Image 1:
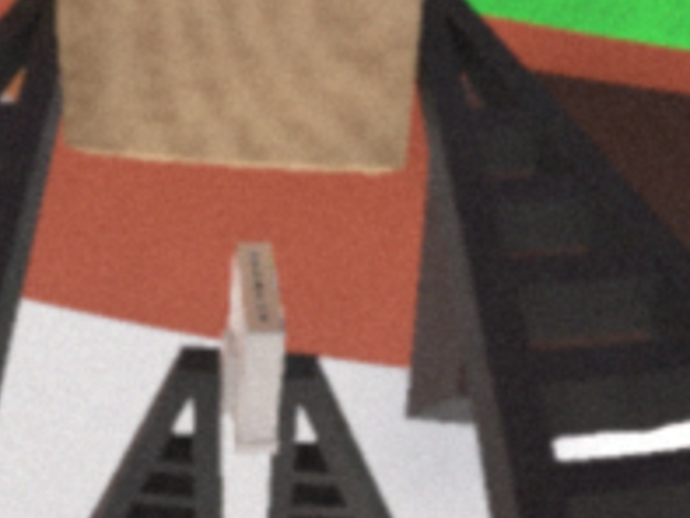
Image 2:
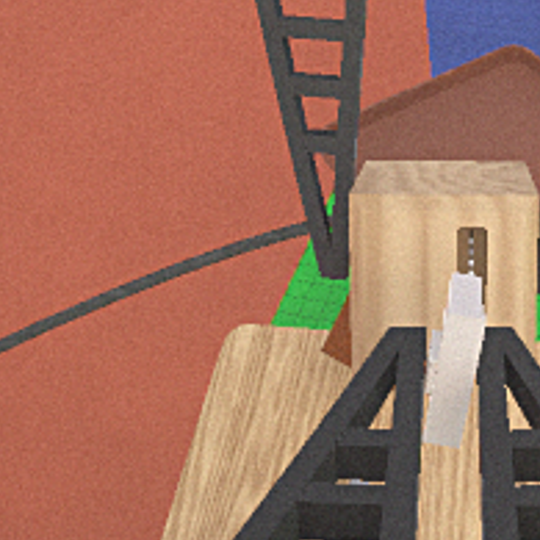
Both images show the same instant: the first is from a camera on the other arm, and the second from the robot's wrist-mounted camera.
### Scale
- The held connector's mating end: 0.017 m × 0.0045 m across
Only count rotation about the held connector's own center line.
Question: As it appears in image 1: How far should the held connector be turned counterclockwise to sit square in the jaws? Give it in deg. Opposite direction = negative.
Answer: -9.9
